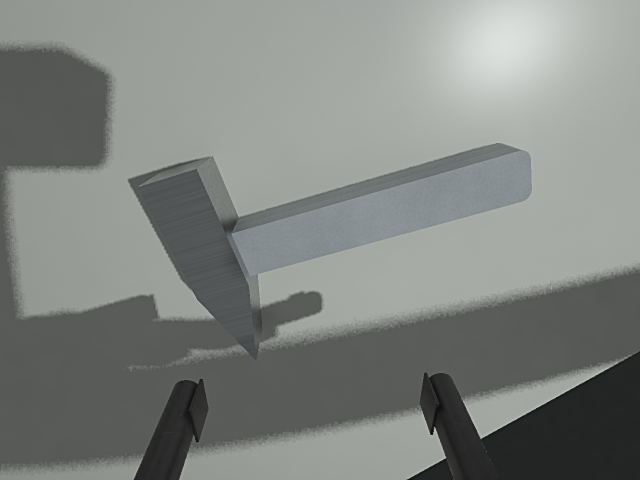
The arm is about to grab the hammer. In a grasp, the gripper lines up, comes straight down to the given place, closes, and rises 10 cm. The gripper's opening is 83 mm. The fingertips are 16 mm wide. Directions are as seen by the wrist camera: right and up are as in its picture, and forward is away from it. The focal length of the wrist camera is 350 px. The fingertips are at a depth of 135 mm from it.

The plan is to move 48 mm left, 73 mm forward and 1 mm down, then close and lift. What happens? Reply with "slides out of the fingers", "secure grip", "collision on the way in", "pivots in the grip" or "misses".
pivots in the grip

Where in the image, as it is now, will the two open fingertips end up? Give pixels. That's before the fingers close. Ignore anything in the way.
[164, 342] and [305, 338]

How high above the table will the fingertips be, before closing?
15 mm
